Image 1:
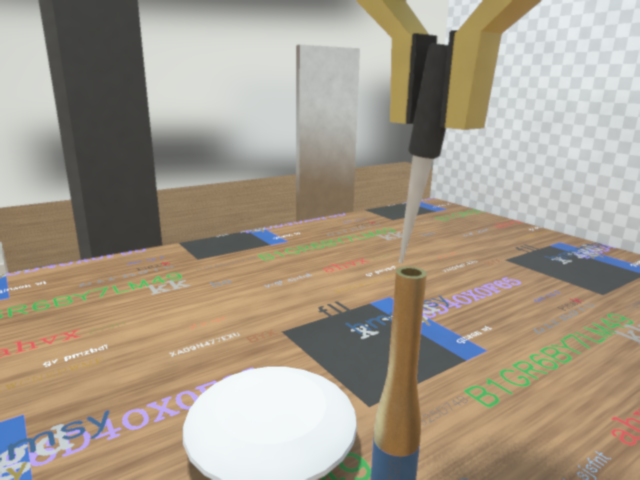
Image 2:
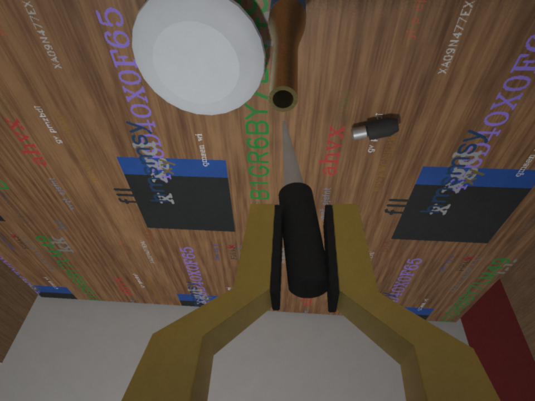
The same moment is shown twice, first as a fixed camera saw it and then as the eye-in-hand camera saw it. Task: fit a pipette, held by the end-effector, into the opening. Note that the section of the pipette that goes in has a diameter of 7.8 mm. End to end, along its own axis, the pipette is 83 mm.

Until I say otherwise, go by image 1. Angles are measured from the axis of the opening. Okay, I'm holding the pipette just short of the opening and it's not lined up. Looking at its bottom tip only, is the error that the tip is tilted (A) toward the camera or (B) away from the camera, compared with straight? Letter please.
B
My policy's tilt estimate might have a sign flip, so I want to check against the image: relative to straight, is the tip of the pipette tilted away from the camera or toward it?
The tip is tilted away from the camera.
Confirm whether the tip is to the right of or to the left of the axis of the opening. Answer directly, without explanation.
left
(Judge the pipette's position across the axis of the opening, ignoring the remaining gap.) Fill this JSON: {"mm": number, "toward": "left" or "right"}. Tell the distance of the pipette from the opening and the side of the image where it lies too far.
{"mm": 4.6, "toward": "left"}
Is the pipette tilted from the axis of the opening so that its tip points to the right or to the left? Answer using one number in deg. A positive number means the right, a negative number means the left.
-7
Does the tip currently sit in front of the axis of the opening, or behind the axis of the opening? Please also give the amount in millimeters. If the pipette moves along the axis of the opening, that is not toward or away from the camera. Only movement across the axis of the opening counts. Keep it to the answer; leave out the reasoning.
6.0 mm in front
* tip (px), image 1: (400, 262)
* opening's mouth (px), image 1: (411, 272)
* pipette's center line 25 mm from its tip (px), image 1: (412, 205)
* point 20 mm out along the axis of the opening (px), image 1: (415, 227)
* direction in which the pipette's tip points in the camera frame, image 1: [-0.12, 0.91, 0.39]
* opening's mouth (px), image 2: (282, 99)
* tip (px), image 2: (284, 122)
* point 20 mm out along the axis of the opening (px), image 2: (281, 127)
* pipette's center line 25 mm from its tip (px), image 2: (289, 157)
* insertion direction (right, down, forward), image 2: [0.07, -0.75, 0.66]
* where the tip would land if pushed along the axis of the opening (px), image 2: (284, 113)
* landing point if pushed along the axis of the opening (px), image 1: (399, 276)
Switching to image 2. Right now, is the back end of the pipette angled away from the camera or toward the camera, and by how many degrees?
Toward the camera, 3 degrees
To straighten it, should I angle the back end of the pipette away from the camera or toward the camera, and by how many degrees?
Away from the camera, 3 degrees
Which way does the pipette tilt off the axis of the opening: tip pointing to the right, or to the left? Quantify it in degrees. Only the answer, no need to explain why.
7° left
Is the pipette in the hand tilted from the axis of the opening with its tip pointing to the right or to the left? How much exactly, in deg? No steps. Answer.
7° left
